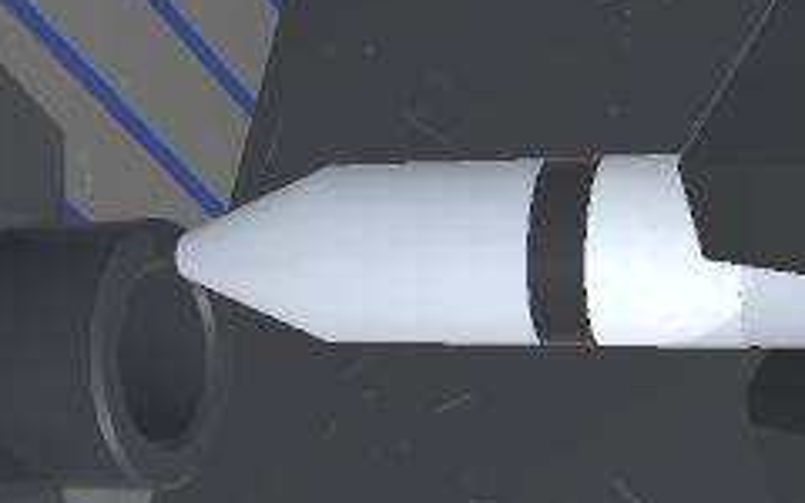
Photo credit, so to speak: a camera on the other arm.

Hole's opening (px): (169, 355)
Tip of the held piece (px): (184, 255)
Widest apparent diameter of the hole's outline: 178 px
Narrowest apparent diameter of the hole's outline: 89 px
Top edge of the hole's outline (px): (168, 265)
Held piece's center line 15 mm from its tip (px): (479, 252)
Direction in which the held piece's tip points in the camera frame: [-0.88, -0.05, 0.48]
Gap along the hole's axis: 1.4 mm
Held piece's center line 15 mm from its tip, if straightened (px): (465, 243)
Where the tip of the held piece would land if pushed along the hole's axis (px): (160, 256)
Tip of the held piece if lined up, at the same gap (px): (193, 354)
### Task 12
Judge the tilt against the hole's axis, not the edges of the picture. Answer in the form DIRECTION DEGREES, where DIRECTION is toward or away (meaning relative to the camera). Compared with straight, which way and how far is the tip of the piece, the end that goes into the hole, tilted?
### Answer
toward 8
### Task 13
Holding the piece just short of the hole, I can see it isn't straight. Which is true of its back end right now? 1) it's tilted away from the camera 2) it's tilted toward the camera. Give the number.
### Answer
1
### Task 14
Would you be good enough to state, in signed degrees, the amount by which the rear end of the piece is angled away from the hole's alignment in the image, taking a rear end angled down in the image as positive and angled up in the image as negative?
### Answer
+2°
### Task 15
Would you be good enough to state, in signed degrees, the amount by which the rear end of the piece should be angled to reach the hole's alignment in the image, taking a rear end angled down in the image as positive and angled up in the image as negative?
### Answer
-2°
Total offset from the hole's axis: 5.1 mm
